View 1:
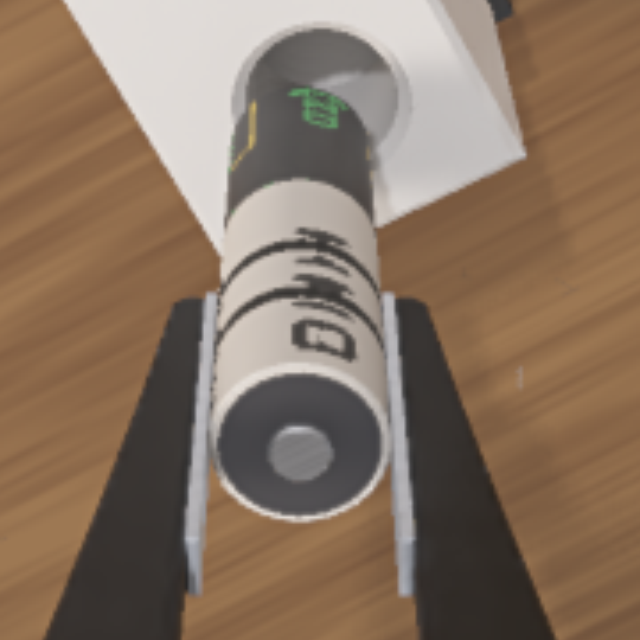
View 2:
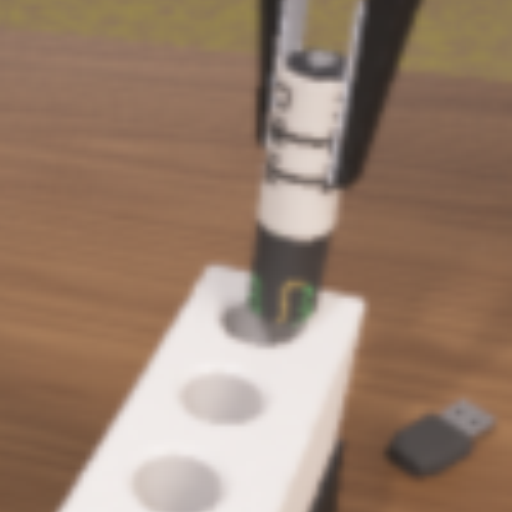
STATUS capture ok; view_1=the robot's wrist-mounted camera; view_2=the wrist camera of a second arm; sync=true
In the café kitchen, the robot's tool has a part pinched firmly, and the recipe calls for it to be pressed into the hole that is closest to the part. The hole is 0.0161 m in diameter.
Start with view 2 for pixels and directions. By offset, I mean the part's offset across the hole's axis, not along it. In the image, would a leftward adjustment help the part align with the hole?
Yes

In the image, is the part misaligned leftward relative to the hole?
No

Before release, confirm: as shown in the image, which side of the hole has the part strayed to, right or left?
Right

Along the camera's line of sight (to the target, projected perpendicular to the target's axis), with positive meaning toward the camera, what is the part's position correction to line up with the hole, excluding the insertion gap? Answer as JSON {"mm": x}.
{"mm": 1.0}

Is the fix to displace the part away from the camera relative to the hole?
No
